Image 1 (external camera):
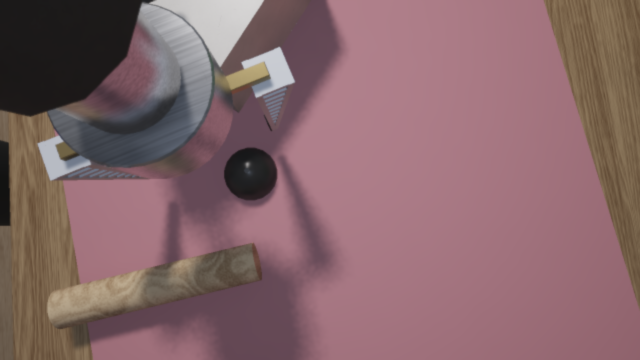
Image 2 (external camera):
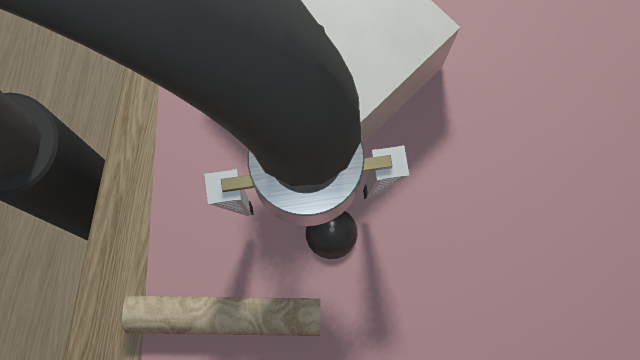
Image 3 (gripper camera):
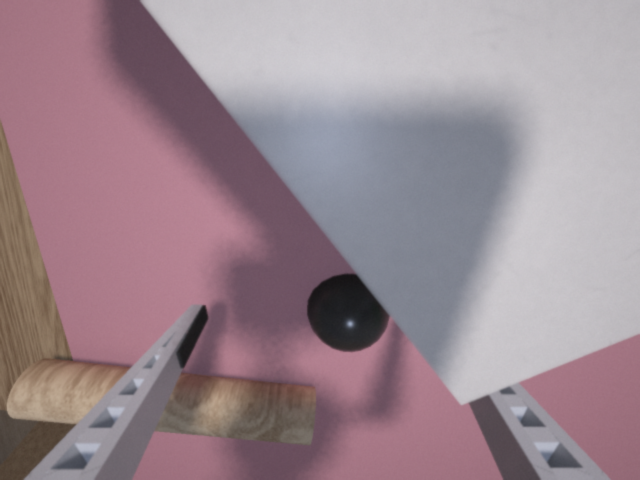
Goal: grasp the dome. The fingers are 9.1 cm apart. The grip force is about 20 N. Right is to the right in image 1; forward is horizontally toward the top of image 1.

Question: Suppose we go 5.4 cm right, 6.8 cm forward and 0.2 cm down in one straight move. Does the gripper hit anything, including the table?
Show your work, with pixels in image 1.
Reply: Path of the gripper's tip: [214, 149] to [285, 66]
Height above the table: 3.0 cm to 2.8 cm
After 7.3 cm, a finger hits the box at [194, 63].
Answer: Yes.
